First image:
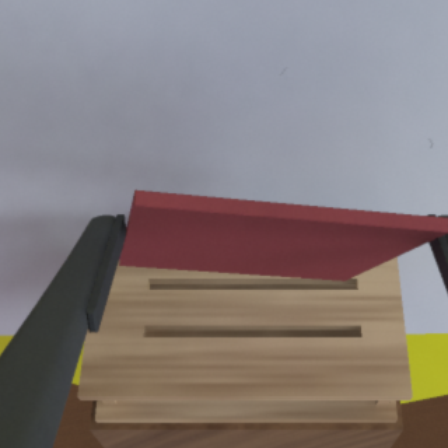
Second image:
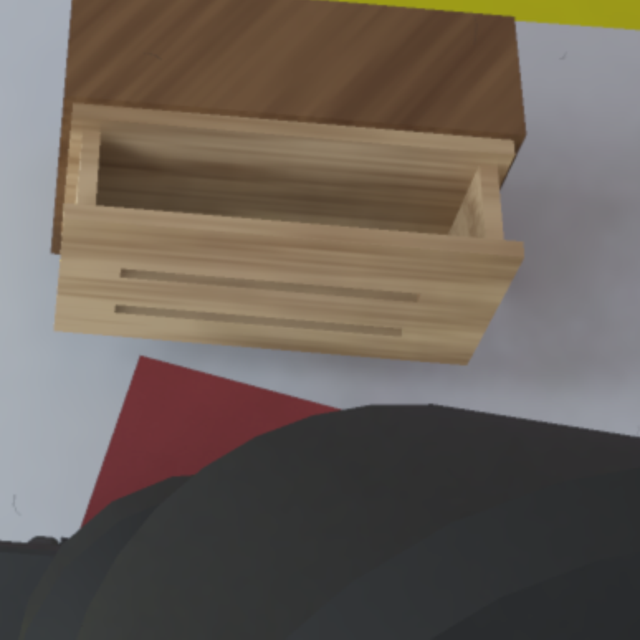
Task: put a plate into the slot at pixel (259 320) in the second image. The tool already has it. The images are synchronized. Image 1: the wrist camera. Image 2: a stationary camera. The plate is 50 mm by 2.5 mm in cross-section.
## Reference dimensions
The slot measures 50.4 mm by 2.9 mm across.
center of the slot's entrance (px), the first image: (252, 284)
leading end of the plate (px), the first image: (235, 268)
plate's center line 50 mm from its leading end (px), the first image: (297, 212)
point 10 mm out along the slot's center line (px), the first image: (252, 266)
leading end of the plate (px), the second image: (284, 398)
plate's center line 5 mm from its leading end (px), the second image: (278, 419)
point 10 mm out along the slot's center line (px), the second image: (259, 371)
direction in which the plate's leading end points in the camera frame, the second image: [0.26, -0.63, 0.73]
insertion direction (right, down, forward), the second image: [0.06, -0.84, 0.54]
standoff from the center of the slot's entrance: 16.6 mm
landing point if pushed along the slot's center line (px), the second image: (283, 312)
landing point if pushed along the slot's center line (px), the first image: (237, 298)
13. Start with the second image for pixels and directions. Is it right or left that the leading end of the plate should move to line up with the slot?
left
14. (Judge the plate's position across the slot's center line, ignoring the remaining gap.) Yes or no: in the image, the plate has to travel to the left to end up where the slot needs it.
Yes
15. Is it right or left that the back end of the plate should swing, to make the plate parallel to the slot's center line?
right
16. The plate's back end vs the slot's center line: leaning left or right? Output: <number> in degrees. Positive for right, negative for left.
-10
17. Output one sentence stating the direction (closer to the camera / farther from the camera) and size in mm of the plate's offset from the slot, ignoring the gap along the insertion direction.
The plate is 3.1 mm closer to the camera.
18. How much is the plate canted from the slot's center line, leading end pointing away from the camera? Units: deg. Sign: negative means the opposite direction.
+17
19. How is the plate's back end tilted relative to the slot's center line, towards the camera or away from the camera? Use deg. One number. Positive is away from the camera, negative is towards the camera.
-17
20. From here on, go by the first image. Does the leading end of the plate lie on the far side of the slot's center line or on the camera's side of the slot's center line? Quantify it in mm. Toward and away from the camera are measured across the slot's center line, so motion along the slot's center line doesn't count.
camera's side, 3.5 mm
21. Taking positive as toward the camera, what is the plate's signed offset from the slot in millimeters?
+3.5 mm
